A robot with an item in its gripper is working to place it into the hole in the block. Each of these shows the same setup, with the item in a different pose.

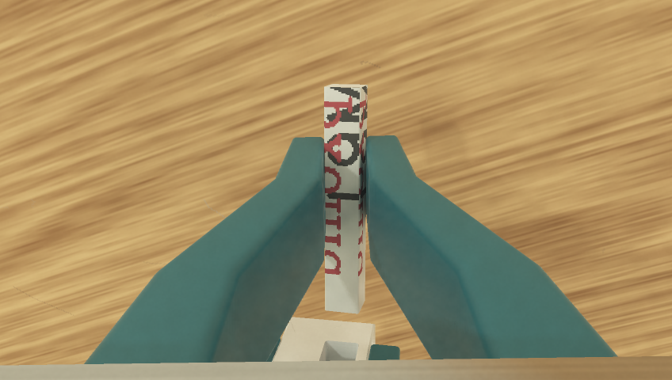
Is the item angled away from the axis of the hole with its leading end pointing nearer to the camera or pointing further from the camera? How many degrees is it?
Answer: nearer, 8.9 degrees

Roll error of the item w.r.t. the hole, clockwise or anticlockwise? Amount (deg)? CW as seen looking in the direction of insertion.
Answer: clockwise, 3.4 degrees

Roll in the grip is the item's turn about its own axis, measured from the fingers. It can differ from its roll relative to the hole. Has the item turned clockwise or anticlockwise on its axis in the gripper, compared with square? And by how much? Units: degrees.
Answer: clockwise, 12.9 degrees
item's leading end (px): (345, 304)

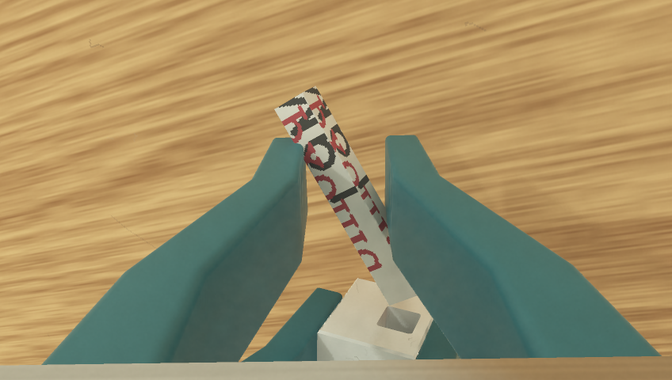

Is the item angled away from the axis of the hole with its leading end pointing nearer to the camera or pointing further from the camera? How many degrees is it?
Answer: nearer, 9.8 degrees

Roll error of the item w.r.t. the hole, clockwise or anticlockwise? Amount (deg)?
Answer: anticlockwise, 3.1 degrees

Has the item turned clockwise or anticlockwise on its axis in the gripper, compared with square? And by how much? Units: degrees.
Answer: clockwise, 22.5 degrees
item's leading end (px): (407, 291)

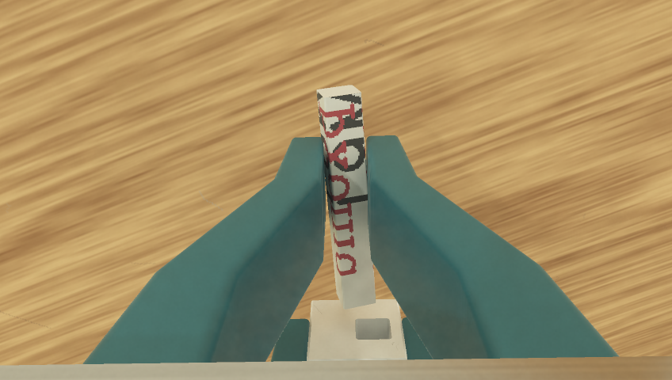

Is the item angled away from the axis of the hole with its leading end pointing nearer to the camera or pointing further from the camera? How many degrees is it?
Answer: nearer, 0.1 degrees

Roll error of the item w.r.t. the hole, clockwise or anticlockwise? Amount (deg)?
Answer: anticlockwise, 13.8 degrees

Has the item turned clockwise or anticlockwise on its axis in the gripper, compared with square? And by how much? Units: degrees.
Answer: anticlockwise, 13.8 degrees
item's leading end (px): (355, 297)

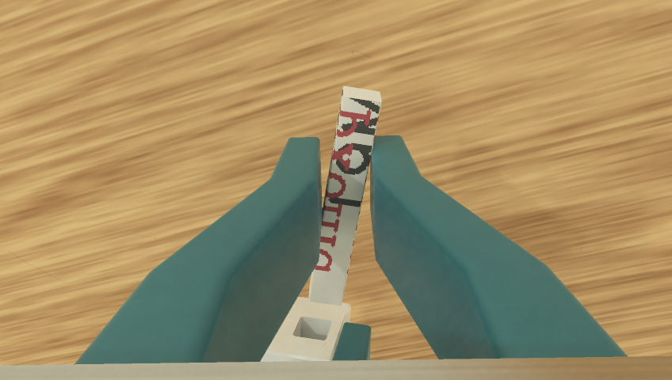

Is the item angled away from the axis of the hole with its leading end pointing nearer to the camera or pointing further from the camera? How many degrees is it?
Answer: further, 2.0 degrees

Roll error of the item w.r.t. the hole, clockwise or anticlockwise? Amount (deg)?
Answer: anticlockwise, 11.5 degrees

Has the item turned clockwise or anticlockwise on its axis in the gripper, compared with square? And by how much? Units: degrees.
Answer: clockwise, 0.2 degrees
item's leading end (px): (325, 294)

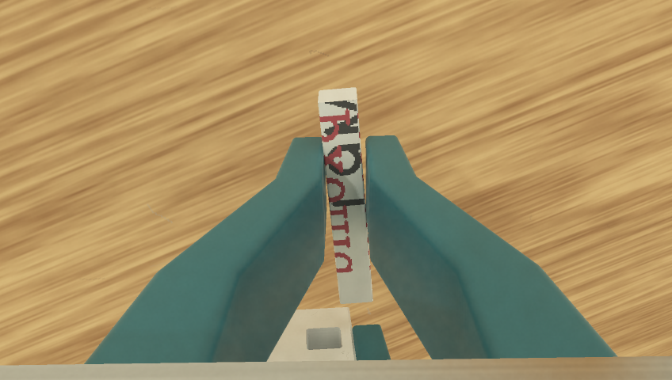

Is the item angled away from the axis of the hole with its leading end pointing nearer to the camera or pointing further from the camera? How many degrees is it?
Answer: further, 4.4 degrees

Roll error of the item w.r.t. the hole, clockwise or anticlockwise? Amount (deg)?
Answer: clockwise, 3.8 degrees

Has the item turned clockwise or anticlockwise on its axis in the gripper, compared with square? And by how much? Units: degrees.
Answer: anticlockwise, 0.2 degrees
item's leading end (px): (356, 292)

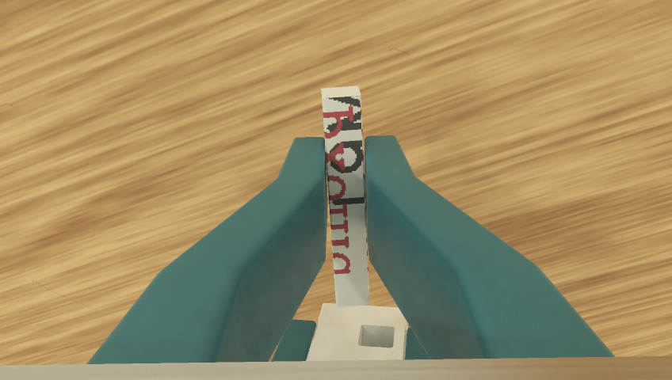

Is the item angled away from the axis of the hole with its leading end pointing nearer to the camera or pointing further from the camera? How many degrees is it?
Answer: further, 1.0 degrees

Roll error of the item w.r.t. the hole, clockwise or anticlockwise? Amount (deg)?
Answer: anticlockwise, 10.9 degrees

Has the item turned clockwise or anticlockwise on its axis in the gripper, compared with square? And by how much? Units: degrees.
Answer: anticlockwise, 2.9 degrees
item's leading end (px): (352, 296)

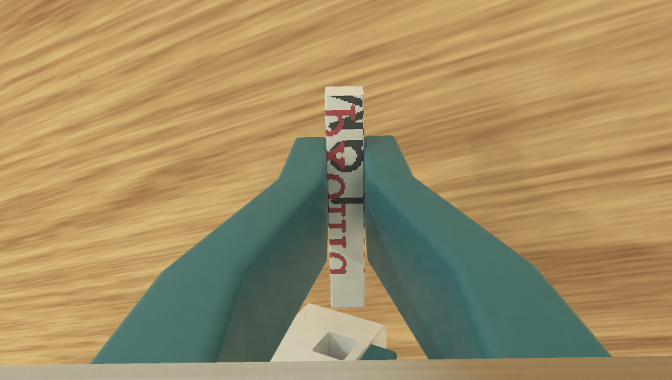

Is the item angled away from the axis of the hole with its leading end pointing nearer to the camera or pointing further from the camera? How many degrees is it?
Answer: 0.0 degrees

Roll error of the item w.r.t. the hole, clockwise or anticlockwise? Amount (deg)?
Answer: anticlockwise, 28.1 degrees

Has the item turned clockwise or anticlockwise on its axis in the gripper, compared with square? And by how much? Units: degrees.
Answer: 0.0 degrees
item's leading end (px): (347, 297)

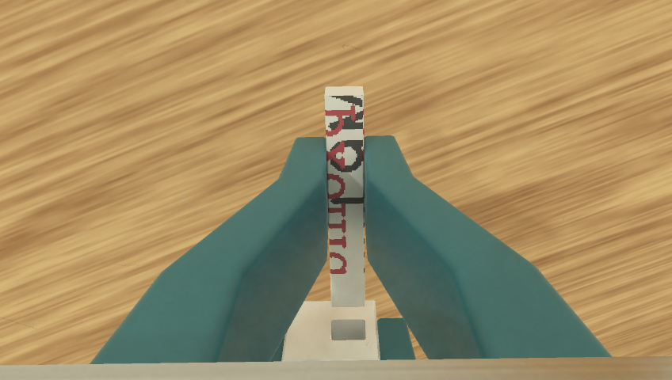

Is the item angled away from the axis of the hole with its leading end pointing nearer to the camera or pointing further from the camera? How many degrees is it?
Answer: 0.0 degrees

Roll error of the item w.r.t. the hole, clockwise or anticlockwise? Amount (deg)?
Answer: 0.0 degrees

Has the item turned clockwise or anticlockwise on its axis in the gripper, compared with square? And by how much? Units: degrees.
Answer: 0.0 degrees
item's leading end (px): (347, 297)
